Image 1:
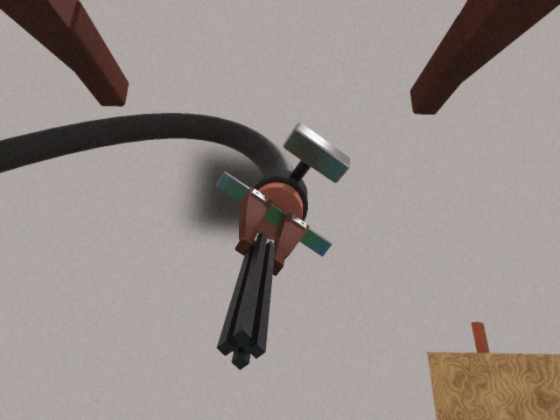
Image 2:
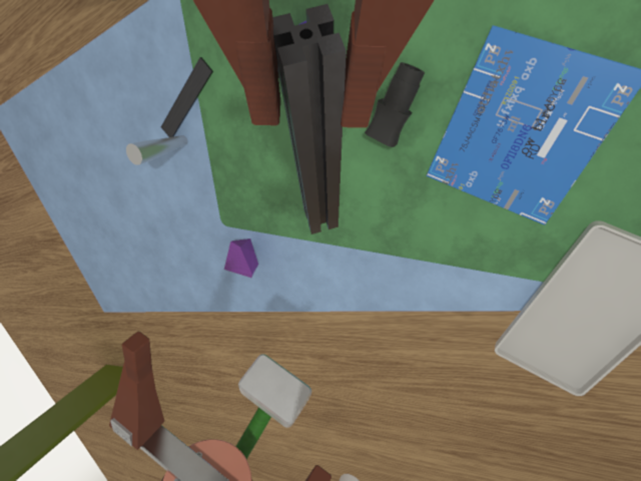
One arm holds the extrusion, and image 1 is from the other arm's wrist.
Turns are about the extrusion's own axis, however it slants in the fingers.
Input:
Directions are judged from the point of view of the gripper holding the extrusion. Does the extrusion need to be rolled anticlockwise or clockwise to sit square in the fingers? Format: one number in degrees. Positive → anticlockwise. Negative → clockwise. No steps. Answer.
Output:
-16
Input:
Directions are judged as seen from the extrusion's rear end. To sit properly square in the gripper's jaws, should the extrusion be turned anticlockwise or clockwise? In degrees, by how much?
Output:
Clockwise, 16°
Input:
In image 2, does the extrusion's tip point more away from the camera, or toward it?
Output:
Away
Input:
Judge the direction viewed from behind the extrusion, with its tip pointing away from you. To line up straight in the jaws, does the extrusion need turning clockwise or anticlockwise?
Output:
Clockwise
